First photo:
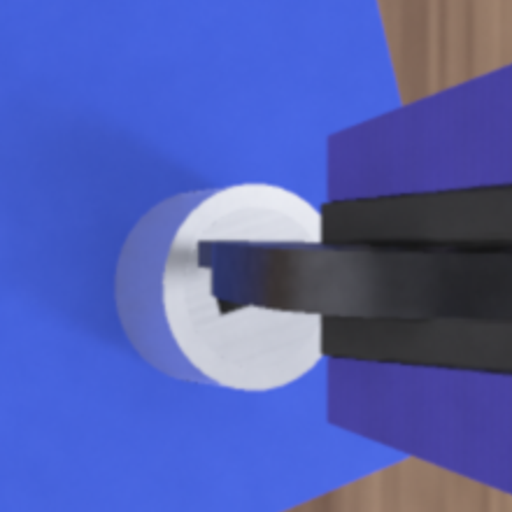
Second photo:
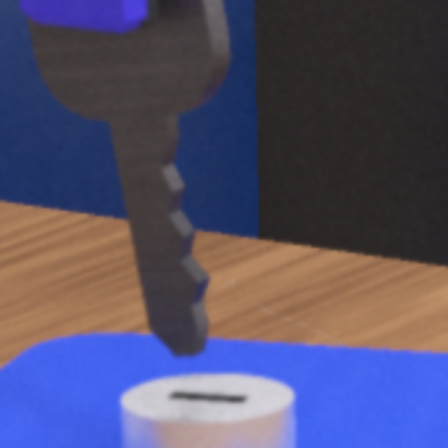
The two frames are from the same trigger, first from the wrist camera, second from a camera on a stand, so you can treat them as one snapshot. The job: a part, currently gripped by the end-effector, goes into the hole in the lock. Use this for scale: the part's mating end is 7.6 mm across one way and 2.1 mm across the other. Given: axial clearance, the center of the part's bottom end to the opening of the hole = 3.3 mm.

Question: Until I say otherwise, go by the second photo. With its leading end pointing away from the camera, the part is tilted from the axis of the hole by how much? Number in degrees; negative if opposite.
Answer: -3
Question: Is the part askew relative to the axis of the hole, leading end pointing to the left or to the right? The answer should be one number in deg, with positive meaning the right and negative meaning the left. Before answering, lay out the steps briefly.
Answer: Leading end at (190, 354)
30 mm back along its center line: (135, 68)
If it were straight, that would be at (183, 66)
The difference has a component of 49.0 px to the left
At about 10.05 px/mm, that's 49.0 / 10.05 = 4.9 mm
Its tail end leans asin(4.9 / 30) = 9° that way, so its leading end points to the right
=> +9
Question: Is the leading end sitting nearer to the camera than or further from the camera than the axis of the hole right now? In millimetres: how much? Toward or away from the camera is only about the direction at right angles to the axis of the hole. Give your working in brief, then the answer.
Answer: The second photo: leading end at (190, 354), hole at (207, 397)
The first photo: leading end at (232, 252), hole at (257, 287)
Let g be the gap along the axis, d the offset away from the second photo's camera, and s the offset to the right in the second photo
s ≈ -1.6 mm
In the second photo it looks 4.5 mm out along the axis: 0.96 g + 0.28 d = 4.5
In the first photo it looks -2.8 mm across the axis (down is positive): -0.81 d - 0.59 s = -2.8
Solving: g = 3.3 mm, d = 4.6 mm
=> 4.6 mm further
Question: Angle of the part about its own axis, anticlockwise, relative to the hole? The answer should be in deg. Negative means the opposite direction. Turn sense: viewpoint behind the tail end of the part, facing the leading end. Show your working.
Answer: Across its leading end, its midline runs from (181, 354) to (199, 354)
Matched to the hole, that would run from (180, 355) to (201, 353)
So it's rolled about 16° clockwise
=> -16
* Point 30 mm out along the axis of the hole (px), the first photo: (472, 289)
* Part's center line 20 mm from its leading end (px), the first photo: (322, 263)
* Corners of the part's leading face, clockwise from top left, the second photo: (175, 357), (187, 351), (205, 351), (193, 357)
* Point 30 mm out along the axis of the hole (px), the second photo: (201, 108)
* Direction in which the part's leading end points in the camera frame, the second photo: [0.16, 0.97, 0.18]
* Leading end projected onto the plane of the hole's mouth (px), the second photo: (191, 385)
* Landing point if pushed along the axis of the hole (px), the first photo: (214, 253)
